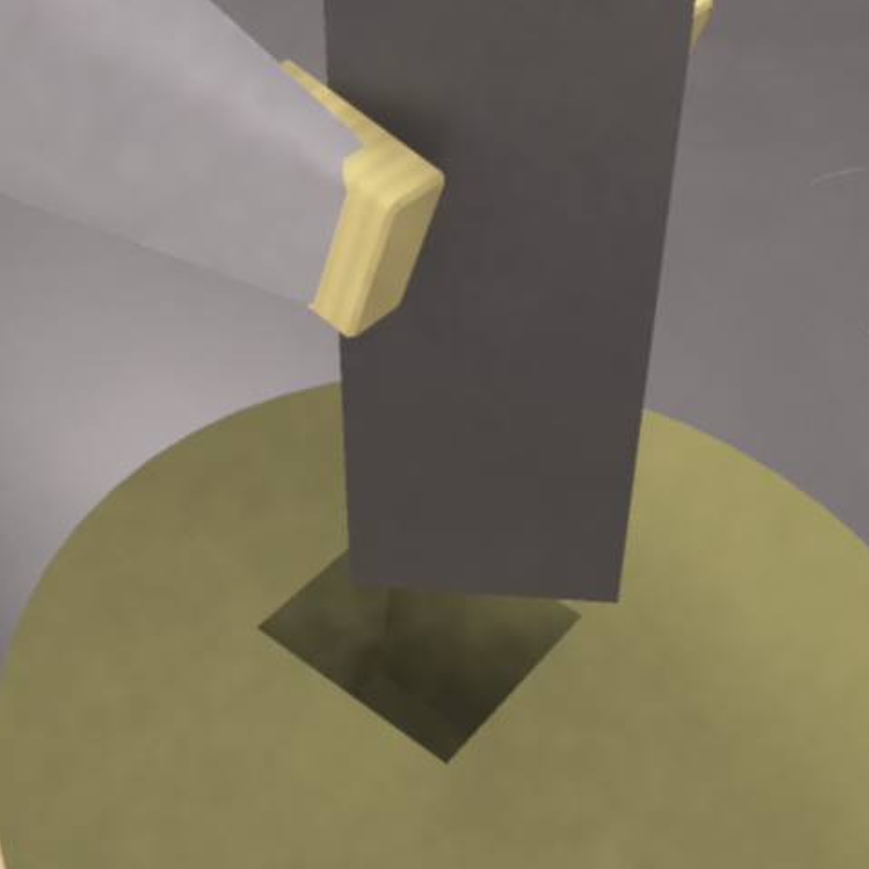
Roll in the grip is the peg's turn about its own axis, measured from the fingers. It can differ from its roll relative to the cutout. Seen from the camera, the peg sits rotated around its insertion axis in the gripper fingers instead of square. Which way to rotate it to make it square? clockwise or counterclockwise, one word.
clockwise

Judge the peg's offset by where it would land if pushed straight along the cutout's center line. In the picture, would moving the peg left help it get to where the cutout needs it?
Yes

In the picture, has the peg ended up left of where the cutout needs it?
No

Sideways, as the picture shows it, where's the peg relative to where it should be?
Too far right

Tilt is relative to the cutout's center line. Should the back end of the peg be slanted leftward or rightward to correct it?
It should be slanted rightward.

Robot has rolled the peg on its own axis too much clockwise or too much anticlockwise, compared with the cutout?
anticlockwise

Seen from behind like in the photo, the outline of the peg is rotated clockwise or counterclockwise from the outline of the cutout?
counterclockwise

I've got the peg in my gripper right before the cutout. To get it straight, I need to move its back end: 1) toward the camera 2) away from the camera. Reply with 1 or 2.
1

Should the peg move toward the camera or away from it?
away
